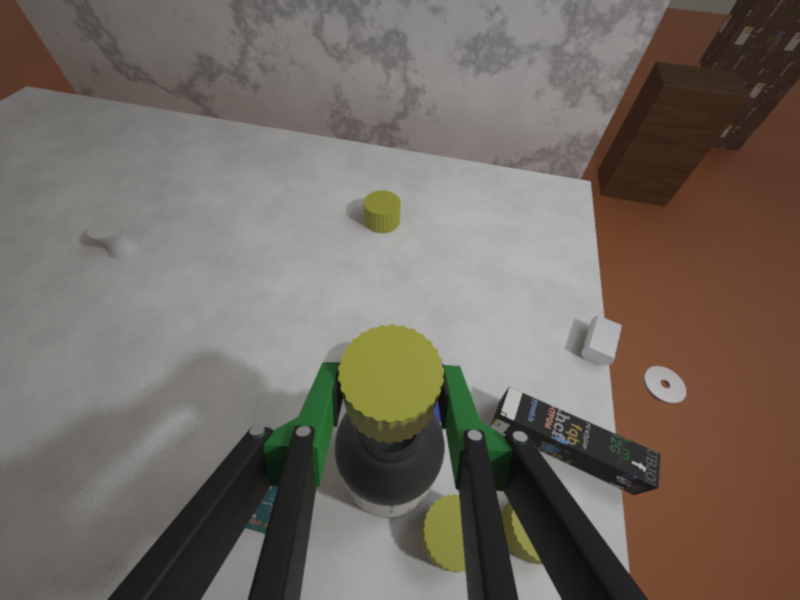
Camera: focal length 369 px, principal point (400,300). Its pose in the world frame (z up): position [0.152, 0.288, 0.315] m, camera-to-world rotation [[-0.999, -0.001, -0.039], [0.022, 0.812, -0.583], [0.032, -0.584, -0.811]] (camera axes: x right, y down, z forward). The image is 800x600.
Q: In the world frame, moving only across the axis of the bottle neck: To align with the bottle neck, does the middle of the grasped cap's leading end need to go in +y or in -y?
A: +y

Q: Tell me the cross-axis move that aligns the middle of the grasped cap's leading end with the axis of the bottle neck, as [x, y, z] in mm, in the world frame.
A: [-0.4, 2.7, 0.0]

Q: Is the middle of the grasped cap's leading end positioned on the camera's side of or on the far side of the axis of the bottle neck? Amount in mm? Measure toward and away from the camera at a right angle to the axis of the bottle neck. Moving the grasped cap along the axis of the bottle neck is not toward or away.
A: 2.7 mm to the far side

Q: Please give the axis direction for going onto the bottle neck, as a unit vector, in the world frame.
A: [0.00, 0.00, -1.00]

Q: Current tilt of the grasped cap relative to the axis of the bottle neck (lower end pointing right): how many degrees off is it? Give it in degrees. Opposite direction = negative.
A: 0

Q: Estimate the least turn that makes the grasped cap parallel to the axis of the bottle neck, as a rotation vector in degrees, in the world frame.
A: [0, 0, 0]
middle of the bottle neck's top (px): (390,423)
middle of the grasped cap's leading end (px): (390,395)
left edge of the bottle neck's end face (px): (357,422)
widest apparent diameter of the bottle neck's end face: 66 px
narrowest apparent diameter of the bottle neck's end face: 65 px
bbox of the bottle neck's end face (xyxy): [357, 391, 423, 457]
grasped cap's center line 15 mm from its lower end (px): (390,383)
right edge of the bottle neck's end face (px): (423,424)
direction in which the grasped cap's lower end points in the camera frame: [-0.03, 0.58, 0.81]
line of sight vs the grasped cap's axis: 21 deg
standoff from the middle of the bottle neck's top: 33.3 mm
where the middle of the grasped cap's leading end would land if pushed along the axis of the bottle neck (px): (389,418)
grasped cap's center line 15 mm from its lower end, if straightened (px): (390,383)
